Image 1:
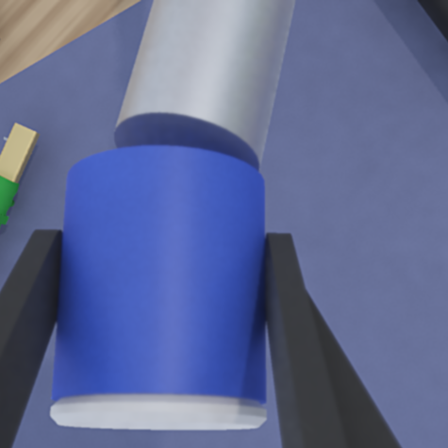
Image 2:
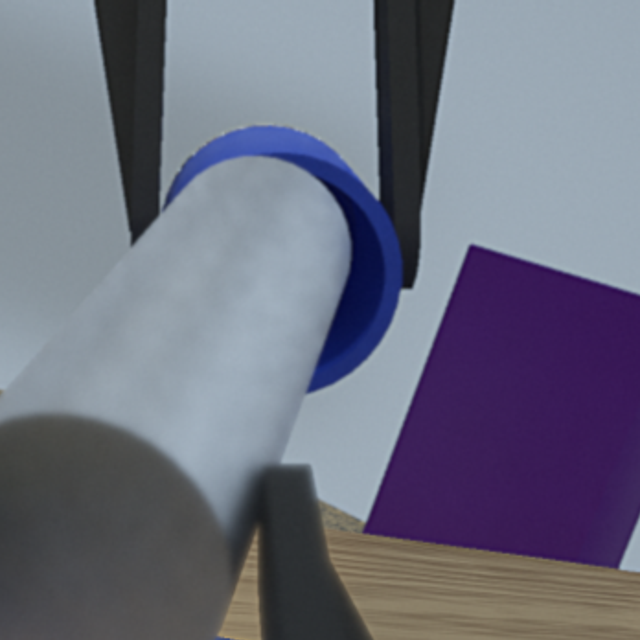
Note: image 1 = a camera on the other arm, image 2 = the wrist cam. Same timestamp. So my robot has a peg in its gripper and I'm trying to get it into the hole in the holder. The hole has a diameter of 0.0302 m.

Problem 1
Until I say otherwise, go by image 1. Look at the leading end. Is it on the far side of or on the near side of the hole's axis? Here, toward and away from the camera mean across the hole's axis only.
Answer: near side

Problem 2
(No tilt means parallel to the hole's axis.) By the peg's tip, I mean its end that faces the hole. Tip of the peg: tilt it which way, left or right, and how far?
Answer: 12° to the right

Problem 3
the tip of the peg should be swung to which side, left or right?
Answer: right

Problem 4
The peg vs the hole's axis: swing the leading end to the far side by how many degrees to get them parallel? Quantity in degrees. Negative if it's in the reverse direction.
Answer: +5

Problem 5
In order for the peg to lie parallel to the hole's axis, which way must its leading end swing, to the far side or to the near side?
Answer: far side
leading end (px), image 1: (186, 154)
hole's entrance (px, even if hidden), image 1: (166, 185)
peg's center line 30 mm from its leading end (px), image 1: (221, 17)
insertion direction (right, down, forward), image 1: [-0.01, 0.96, -0.26]
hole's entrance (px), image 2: (278, 278)
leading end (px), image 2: (256, 250)
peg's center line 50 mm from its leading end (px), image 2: (182, 376)
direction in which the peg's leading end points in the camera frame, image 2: [0.19, -0.42, 0.89]
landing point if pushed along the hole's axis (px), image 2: (255, 245)
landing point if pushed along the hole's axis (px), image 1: (186, 176)

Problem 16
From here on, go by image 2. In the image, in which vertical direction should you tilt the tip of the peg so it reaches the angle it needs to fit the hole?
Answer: Down

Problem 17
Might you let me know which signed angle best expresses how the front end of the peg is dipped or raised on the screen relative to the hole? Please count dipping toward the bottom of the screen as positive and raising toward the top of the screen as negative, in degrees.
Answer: -5°

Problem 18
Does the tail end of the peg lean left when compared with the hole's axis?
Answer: yes

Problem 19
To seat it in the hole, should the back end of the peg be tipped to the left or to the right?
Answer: right
